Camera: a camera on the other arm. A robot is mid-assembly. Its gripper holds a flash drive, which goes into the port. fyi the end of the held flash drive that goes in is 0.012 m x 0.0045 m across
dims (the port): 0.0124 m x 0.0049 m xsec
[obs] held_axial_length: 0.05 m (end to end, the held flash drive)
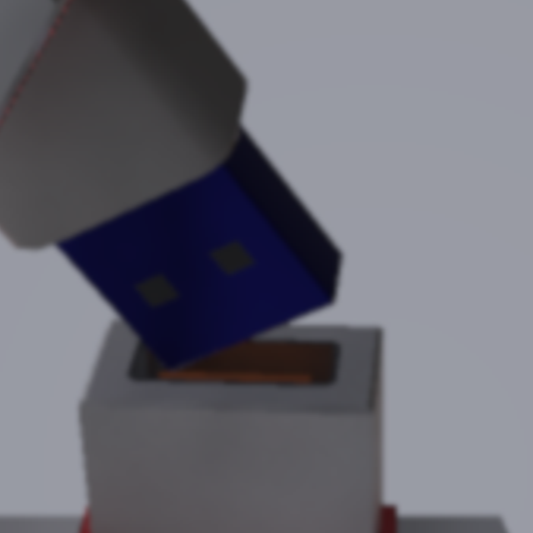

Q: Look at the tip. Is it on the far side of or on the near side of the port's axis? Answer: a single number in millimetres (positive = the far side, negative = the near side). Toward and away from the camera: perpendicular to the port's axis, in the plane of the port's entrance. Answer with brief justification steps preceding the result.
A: Tip at (256, 315), port at (235, 361)
Gap along the axis ≈ 6.5 mm
Pushed straight in, it lands at (260, 409)
Its miss has a component of 49.2 px to the near side
Scale that way ≈ 8.35 px/mm
Offset = 49.2 / 8.35 = 5.9 mm
Answer: -5.9

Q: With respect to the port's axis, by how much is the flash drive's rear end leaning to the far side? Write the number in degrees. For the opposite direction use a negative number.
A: -7

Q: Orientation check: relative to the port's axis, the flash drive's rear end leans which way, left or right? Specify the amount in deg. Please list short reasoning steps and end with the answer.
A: Tip at (256, 315)
10 mm back along its center line: (155, 195)
If it were straight, that would be at (249, 158)
The difference has a component of 95.6 px left
At about 17.96 px/mm, that's 95.6 / 17.96 = 5.3 mm
Its rear end leans asin(5.3 / 10) = 32° that way, so its tip points right
Answer: left, 32 deg

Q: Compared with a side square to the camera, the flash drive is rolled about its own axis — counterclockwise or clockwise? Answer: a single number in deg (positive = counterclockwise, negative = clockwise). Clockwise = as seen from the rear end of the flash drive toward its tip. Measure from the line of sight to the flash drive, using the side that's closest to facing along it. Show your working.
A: Across its tip, its midline runs from (174, 349) to (342, 279)
Square to the camera, that would run from (178, 381) to (334, 249)
So it's rolled about 32° clockwise
Answer: -32
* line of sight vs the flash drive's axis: 60 deg
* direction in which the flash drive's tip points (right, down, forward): [0.53, 0.62, 0.58]
